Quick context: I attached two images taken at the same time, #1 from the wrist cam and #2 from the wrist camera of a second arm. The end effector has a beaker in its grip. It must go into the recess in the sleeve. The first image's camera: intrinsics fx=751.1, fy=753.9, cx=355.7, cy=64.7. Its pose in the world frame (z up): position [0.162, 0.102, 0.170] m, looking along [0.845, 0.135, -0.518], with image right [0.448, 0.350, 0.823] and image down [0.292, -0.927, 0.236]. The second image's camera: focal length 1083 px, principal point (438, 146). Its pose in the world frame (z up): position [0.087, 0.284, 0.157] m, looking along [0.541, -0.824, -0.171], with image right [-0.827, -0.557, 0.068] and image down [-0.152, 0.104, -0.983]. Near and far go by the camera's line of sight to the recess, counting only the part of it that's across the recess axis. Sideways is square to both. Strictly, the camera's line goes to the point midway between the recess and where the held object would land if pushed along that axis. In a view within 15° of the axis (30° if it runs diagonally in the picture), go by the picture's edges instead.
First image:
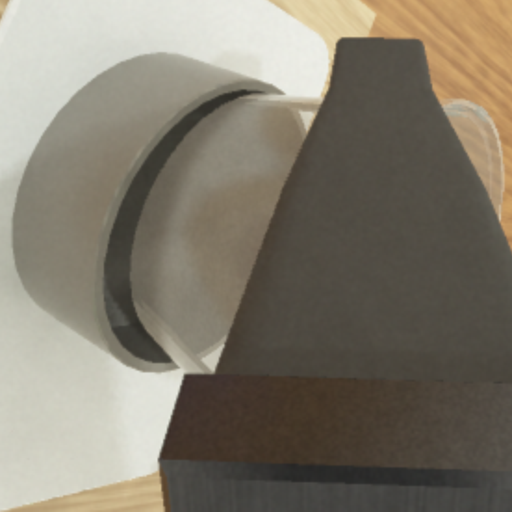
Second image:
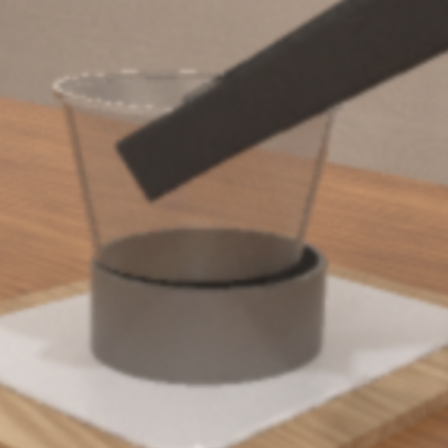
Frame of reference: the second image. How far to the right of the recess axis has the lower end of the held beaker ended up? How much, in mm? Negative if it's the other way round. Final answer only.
-3.3

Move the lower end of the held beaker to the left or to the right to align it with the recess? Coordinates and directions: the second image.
right

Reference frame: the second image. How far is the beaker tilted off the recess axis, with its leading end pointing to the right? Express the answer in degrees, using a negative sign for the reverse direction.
0.0

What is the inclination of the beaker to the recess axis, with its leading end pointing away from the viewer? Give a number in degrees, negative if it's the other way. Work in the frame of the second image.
0.0
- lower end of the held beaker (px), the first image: (234, 219)
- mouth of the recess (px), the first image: (219, 225)
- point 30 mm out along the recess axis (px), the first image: (337, 281)
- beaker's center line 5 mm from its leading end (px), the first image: (252, 228)
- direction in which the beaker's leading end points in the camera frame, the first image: [-0.82, -0.24, 0.52]
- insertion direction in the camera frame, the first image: [-0.82, -0.24, 0.52]
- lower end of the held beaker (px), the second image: (199, 251)
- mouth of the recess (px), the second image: (211, 255)
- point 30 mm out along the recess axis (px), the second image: (215, 144)
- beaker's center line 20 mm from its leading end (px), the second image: (201, 177)
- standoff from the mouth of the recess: 1.0 mm
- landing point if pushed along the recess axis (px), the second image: (199, 254)
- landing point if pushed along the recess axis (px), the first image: (230, 218)

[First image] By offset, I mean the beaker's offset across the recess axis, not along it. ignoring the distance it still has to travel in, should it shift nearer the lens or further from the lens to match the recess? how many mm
nearer the lens, 2.4 mm
